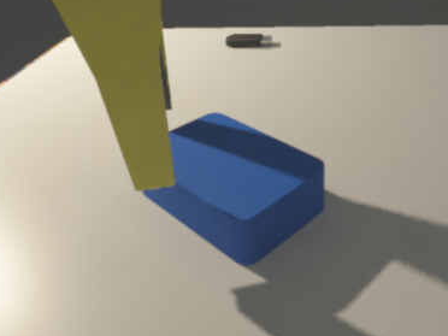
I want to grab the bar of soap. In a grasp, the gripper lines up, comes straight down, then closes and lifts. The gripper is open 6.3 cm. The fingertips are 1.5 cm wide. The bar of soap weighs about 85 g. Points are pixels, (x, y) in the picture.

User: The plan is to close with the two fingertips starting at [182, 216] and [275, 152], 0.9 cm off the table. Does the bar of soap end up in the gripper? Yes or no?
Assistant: Yes
